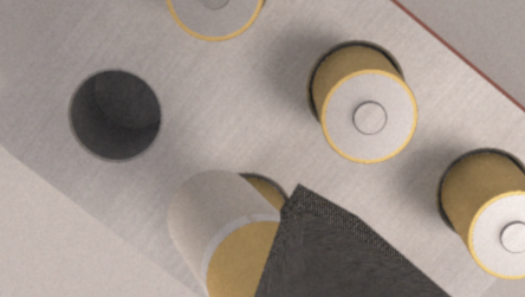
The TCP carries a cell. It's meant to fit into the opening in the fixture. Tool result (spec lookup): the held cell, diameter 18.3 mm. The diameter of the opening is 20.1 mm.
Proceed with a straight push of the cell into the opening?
Not yet. Swing the cell's rear end 15.7° left, pivoting on its tip. Shift the cell 23.3 mm left and 11.7 mm up in the image. Then guide it straight in.
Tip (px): (213, 215)
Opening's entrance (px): (115, 116)
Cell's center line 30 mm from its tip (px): (255, 267)
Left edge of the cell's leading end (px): (166, 218)
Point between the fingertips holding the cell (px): (275, 280)
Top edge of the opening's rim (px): (114, 70)
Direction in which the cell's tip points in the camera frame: [-0.21, -0.31, 0.93]
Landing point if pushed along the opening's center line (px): (220, 169)
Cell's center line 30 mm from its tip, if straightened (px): (205, 268)
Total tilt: 15.7°
